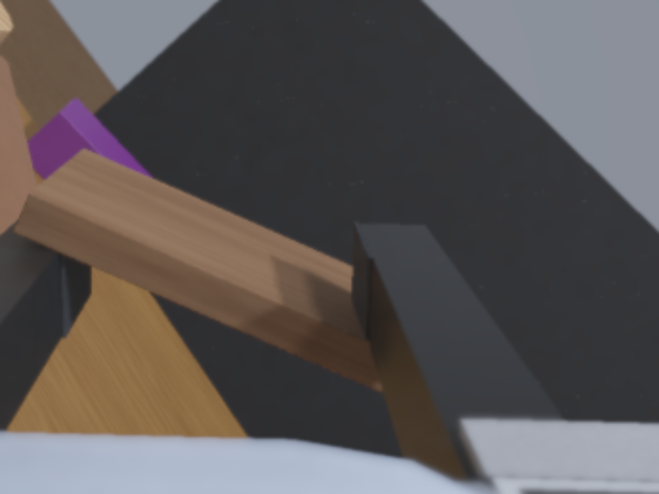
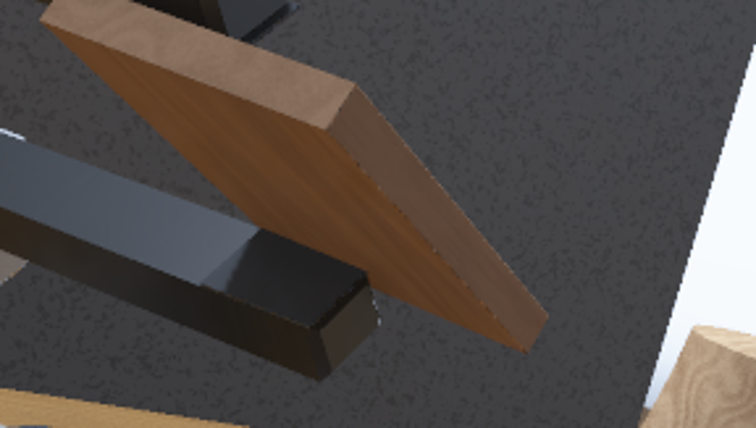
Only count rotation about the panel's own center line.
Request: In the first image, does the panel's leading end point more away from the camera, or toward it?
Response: away
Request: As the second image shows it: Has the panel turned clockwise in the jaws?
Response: no
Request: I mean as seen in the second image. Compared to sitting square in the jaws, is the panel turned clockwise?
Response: no
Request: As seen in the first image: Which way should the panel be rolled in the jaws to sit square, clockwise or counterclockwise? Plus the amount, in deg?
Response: counterclockwise, 23 degrees
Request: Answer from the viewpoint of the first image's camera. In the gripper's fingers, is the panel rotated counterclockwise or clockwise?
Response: clockwise
